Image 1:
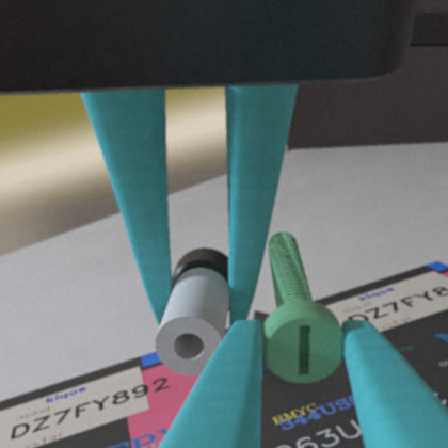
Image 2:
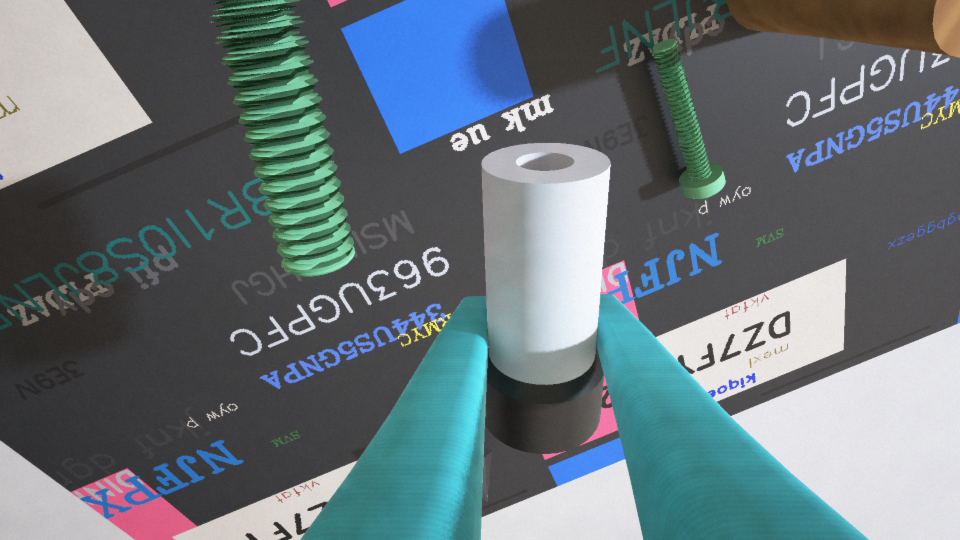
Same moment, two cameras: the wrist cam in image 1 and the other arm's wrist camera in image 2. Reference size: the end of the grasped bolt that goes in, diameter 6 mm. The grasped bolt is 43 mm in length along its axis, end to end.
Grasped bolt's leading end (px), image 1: (282, 244)
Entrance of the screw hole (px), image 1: (188, 346)
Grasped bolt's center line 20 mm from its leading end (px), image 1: (290, 284)
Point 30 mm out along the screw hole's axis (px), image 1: (167, 432)
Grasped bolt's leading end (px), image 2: (319, 260)
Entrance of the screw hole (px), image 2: (545, 161)
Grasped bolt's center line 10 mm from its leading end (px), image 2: (288, 139)
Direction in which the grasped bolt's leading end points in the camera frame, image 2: [0.09, 0.87, 0.48]
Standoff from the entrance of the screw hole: 0 mm
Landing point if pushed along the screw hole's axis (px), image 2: (320, 263)
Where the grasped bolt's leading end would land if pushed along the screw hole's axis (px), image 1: (282, 244)
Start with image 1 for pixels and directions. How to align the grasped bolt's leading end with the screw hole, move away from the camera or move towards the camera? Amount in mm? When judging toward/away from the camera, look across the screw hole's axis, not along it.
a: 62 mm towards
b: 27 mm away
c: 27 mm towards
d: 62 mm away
b
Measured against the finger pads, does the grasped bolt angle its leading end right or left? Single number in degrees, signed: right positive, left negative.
-2.9
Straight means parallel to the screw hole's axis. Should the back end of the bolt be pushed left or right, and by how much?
Left, 2.8°
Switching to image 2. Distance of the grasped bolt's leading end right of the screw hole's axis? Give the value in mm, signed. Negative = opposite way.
-22
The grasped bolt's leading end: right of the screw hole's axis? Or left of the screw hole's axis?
Left
